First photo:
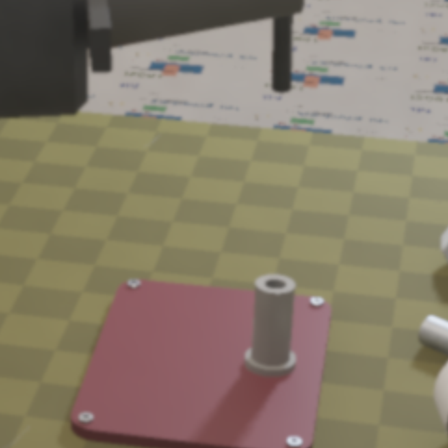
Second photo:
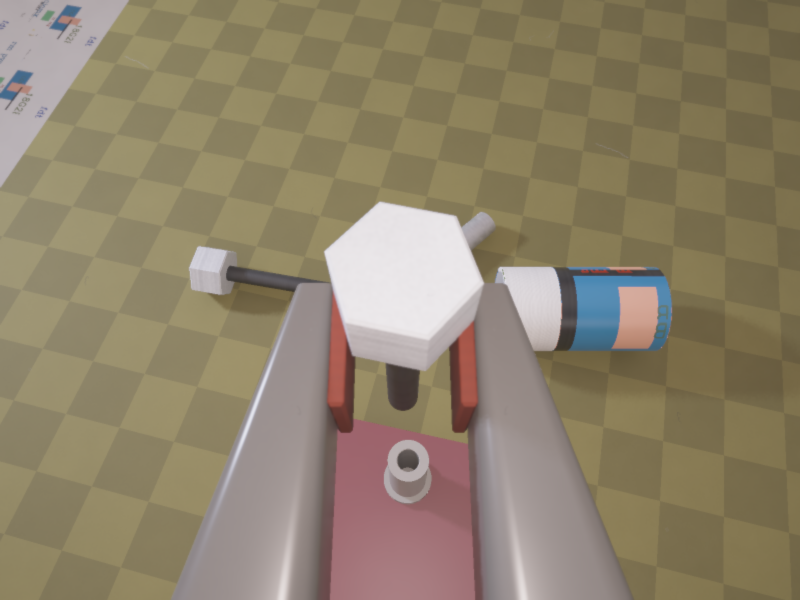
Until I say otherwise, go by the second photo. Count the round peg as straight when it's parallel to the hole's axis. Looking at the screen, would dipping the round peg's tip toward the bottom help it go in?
Yes
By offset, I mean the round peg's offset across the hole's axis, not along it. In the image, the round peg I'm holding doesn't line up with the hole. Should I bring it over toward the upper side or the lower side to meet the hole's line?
upper
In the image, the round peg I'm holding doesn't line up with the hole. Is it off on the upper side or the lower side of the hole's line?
lower
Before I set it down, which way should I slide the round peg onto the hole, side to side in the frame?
Right
